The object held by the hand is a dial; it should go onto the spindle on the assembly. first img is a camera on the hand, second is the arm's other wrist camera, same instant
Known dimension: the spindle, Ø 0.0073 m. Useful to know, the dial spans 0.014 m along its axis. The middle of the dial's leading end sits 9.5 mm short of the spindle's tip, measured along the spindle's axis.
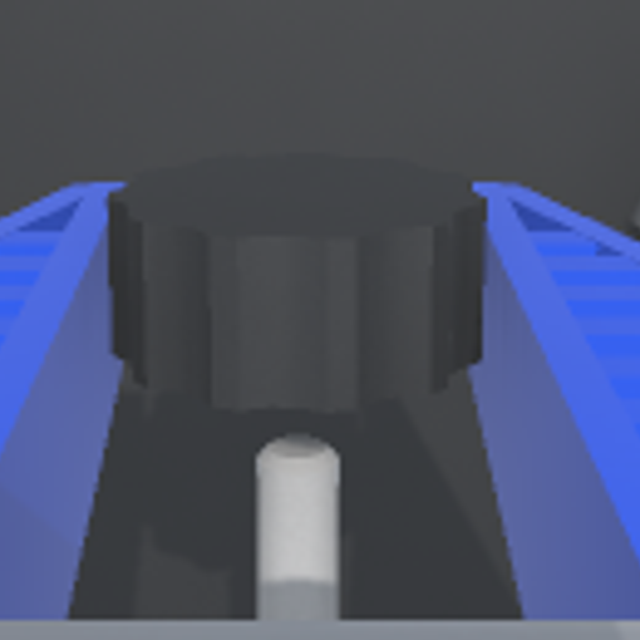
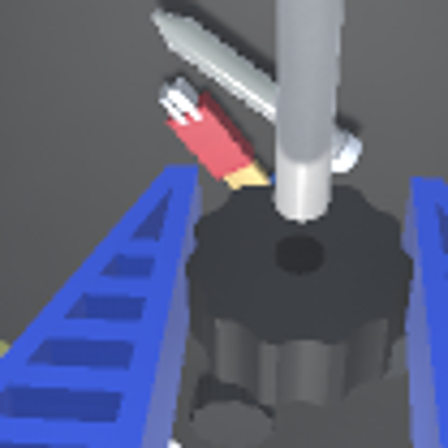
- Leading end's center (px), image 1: (297, 346)
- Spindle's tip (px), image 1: (297, 446)
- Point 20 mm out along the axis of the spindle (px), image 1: (297, 231)
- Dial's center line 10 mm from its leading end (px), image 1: (297, 237)
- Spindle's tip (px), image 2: (301, 206)
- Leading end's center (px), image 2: (299, 254)
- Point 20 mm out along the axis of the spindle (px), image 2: (296, 301)
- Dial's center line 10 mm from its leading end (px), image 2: (297, 299)
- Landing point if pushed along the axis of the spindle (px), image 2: (301, 207)
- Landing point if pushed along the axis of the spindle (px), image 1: (297, 446)
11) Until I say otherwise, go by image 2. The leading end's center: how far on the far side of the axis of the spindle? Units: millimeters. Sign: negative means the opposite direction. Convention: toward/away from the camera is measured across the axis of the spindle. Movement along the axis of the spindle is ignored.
0.0
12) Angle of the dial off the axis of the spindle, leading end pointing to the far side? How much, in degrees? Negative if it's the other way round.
0.0
